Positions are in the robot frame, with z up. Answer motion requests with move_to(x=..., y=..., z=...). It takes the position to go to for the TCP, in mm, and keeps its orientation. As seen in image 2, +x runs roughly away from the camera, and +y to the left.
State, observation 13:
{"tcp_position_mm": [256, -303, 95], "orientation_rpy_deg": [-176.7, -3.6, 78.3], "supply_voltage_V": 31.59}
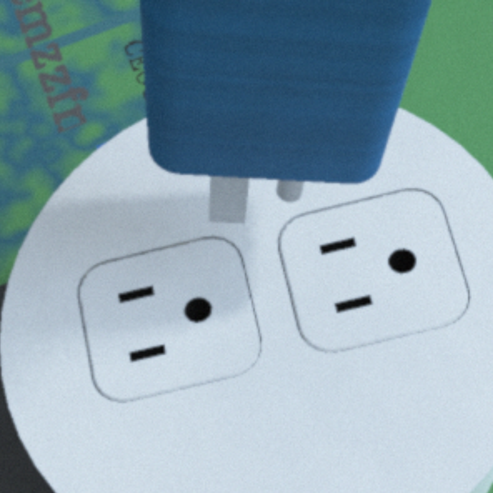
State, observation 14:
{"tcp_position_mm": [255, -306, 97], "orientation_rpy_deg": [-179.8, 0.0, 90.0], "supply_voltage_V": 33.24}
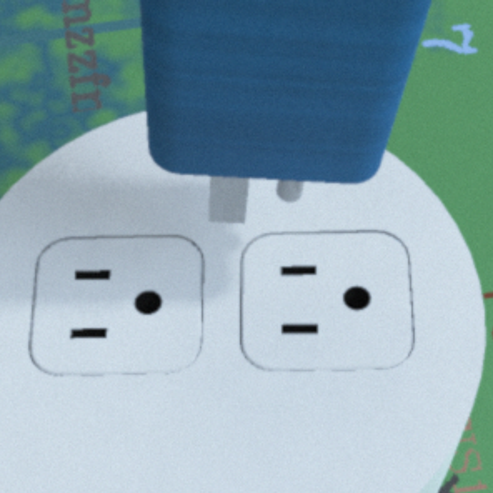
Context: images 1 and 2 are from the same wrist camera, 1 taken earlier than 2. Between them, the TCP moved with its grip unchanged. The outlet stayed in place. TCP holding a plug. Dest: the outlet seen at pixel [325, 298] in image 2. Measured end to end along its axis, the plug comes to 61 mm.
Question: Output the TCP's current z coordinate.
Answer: 97 mm
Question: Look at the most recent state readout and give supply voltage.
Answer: 33.24 V
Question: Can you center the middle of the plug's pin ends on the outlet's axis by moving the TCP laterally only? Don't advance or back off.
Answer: move_to(x=243, y=-318, z=97)
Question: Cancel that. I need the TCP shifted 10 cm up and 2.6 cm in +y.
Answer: move_to(x=255, y=-280, z=197)
